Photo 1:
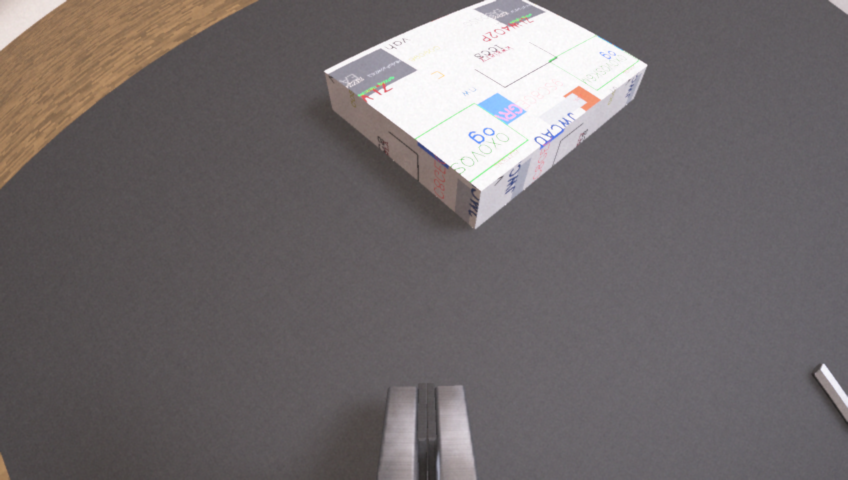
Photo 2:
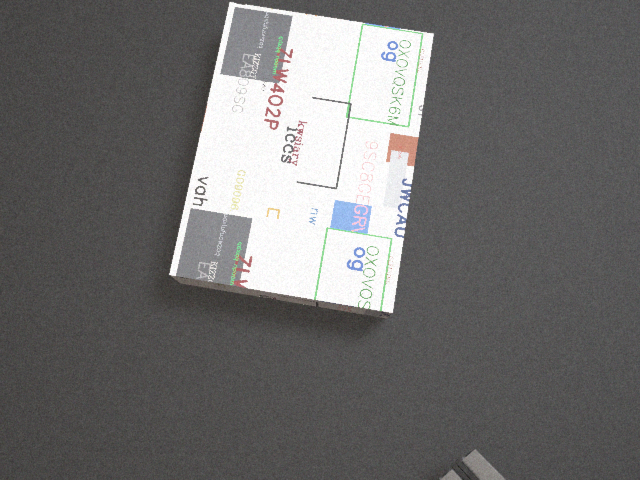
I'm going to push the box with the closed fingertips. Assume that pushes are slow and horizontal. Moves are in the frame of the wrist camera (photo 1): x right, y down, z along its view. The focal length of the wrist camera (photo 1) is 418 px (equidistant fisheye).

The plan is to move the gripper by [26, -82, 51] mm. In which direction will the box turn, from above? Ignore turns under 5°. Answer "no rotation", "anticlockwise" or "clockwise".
no rotation

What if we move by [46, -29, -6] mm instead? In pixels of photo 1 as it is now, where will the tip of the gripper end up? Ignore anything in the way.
[605, 299]
